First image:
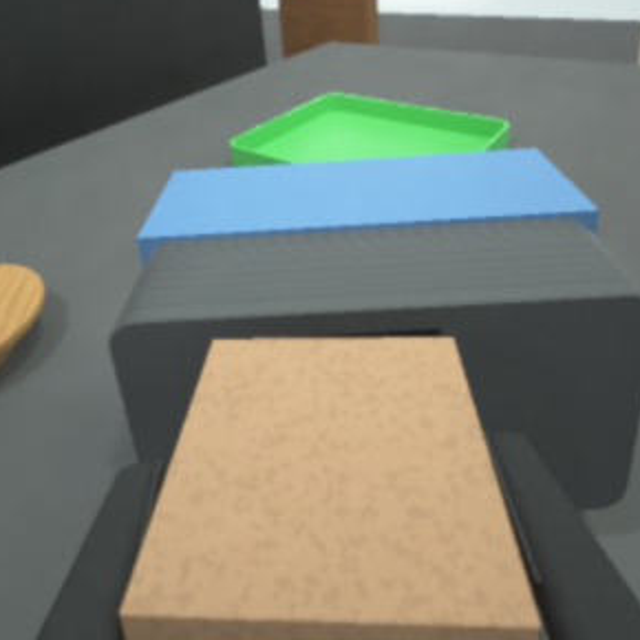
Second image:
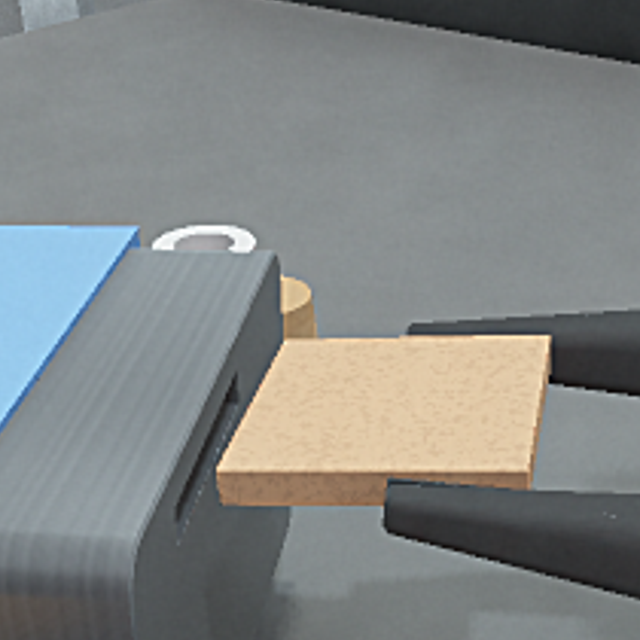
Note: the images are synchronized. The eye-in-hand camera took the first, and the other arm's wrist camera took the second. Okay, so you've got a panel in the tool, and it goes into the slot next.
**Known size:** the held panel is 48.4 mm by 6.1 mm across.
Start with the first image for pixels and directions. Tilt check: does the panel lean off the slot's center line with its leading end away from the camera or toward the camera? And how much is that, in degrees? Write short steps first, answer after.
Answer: Leading end at [332, 350]
30 mm back along its center line: [328, 493]
If it were straight, that would be at [339, 504]
The difference has a component of 10.6 px toward the camera
At about 4.67 px/mm, that's 10.6 / 4.67 = 2.3 mm
Its back end leans asin(2.3 / 30) = 4° that way, so its leading end points away from the camera
Answer: 4° away
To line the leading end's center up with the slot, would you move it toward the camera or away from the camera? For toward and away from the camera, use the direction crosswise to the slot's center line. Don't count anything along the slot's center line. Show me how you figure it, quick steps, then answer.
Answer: The first image: leading end at [332, 350], slot at [331, 347]
The second image: leading end at [254, 416], slot at [209, 451]
Let g be the gap along the axis, d the offset away from the first image's camera, and s the offset to the right in the first image
s ≈ 0.1 mm
In the first image it looks 0.7 mm out along the axis: 0.69 g + 0.72 d = 0.7
In the second image it looks 7.3 mm out along the axis: 0.97 g + 0.11 d + 0.2 s = 7.3
Solving: g = 8.3 mm, d = -7.0 mm
Answer: Away
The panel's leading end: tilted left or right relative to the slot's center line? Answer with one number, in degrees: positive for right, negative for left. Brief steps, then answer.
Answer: Leading end at [332, 350]
30 mm back along its center line: [328, 493]
If it were straight, that would be at [339, 504]
The difference has a component of 10.0 px left
At about 6.72 px/mm, that's 10.0 / 6.72 = 1.5 mm
Its back end leans asin(1.5 / 30) = 3° that way, so its leading end points right
Answer: 3
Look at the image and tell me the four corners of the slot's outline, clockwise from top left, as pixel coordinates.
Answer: [221, 341], [441, 329], [440, 352], [224, 364]
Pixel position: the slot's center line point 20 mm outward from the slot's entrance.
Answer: [335, 428]
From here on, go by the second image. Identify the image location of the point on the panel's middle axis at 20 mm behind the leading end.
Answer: [371, 415]
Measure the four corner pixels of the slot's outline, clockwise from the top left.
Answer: [236, 371], [239, 403], [178, 544], [175, 509]
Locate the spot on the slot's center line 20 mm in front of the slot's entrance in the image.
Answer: [324, 456]
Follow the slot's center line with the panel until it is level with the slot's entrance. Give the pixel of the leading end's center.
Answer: [206, 414]
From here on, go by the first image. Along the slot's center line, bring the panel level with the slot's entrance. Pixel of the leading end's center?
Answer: [330, 321]
